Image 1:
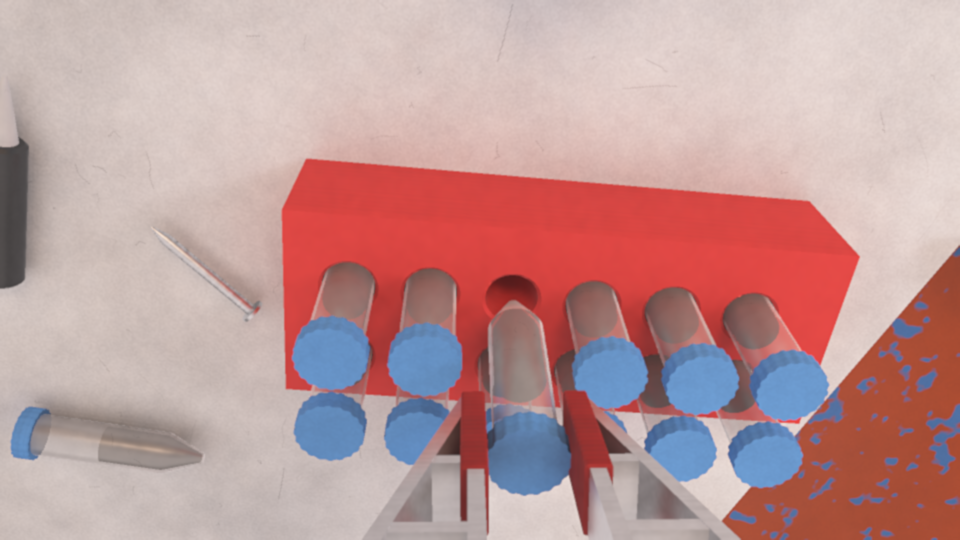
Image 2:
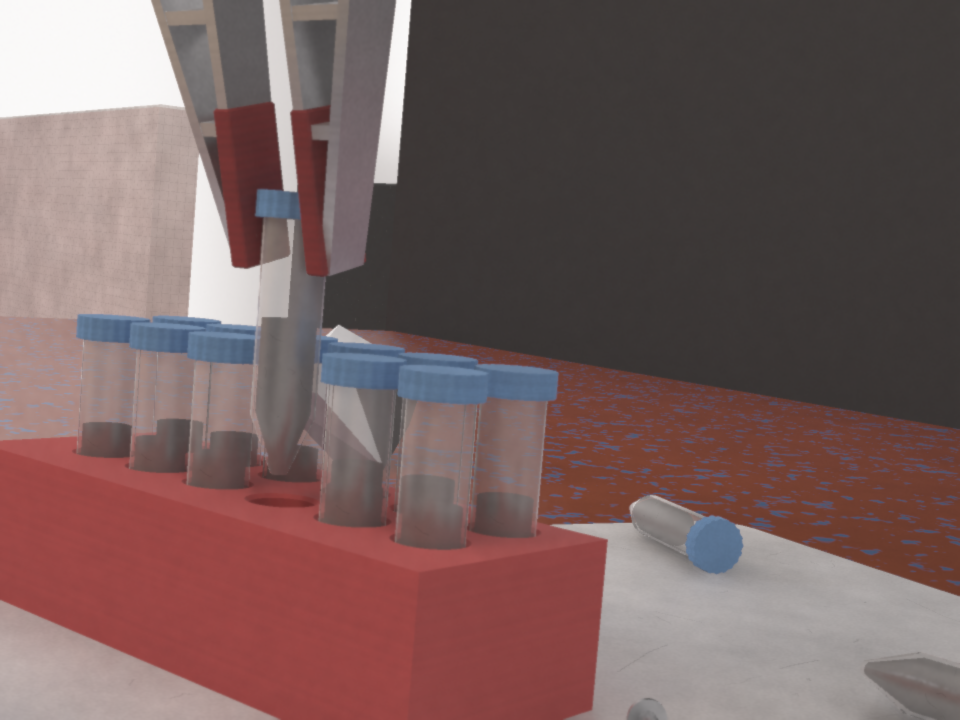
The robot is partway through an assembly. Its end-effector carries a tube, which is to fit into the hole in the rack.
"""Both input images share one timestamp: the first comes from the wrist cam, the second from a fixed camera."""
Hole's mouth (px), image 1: (511, 299)
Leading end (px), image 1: (513, 305)
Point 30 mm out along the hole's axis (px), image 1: (518, 367)
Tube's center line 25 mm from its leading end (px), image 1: (518, 363)
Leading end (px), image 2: (278, 473)
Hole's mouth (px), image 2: (282, 500)
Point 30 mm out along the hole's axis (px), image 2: (292, 355)
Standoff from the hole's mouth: 5.7 mm
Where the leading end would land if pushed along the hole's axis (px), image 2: (276, 500)
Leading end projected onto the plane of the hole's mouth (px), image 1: (511, 294)
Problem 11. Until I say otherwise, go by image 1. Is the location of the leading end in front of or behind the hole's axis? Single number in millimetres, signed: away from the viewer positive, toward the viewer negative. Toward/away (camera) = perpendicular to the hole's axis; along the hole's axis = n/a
-1.6
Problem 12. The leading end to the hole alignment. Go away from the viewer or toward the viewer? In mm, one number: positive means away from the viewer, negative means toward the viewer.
1.6
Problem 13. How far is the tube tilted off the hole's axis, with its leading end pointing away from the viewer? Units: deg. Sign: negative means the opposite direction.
0
